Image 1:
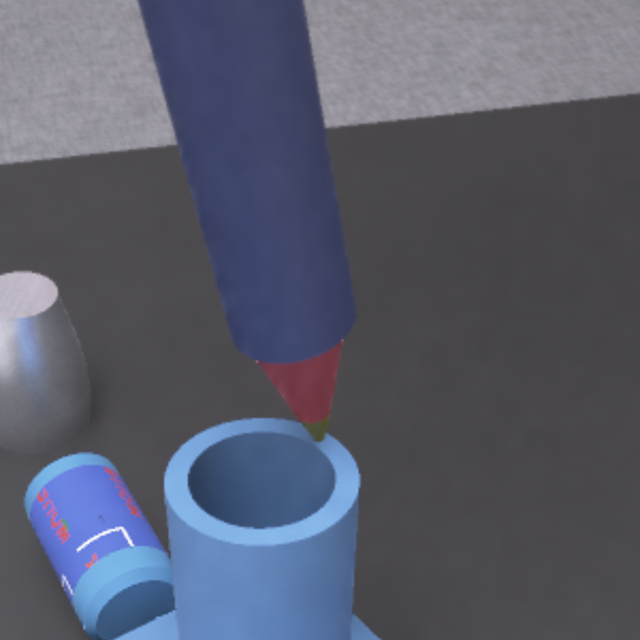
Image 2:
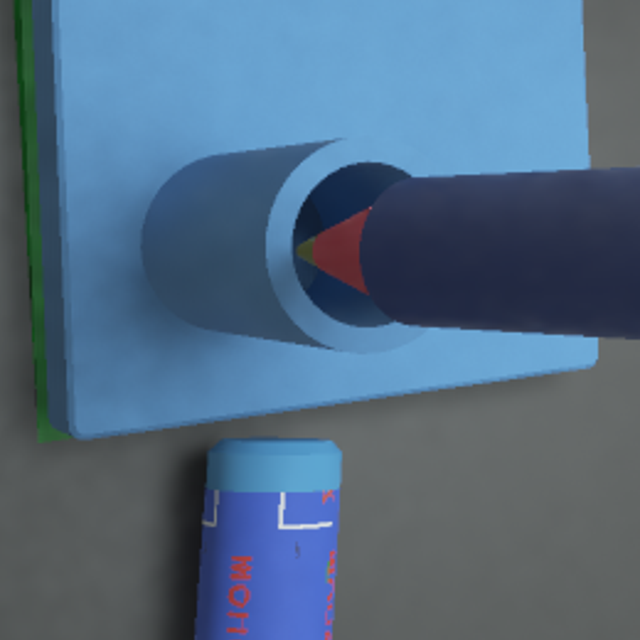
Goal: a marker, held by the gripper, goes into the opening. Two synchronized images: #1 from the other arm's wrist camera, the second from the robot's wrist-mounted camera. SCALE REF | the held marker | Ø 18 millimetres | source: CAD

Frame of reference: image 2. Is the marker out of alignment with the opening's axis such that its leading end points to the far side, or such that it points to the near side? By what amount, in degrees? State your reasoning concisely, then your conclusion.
If it were straight, the marker would be seen about 23° from end-on
It's seen about 35° from end-on
Its tail end leans 35 - 23 = 12° to the far side, so its leading end points to the near side
Final answer: 12° to the near side

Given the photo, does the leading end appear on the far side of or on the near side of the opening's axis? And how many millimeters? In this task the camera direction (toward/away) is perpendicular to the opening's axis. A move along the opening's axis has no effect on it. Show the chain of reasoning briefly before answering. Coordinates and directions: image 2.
Image 2: leading end at (302, 250), opening at (370, 244)
Image 1: leading end at (319, 437), opening at (261, 478)
Let g be the gap along the axis, d the offset away from image 2's camera, and s the offset downward in image 2
s ≈ 1.0 mm
In image 2 it looks -8.9 mm out along the axis: 0.43 g + 0.9 d - 0.01 s = -8.9
In image 1 it looks 6.1 mm out along the axis: 0.76 g - 0.32 d + 0.57 s = 6.1
Solving: g = 2.6 mm, d = -11.1 mm
Final answer: 11.1 mm to the near side
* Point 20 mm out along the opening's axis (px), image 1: (259, 371)
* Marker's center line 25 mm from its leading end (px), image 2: (424, 251)
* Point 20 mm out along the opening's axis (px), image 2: (439, 245)
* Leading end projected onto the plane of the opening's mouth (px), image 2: (294, 250)
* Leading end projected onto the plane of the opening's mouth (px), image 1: (318, 450)

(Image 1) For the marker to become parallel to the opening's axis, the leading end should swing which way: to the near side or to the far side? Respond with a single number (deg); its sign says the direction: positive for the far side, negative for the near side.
-7

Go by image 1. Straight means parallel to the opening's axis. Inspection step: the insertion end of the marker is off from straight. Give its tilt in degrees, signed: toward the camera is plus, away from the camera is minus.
-7°
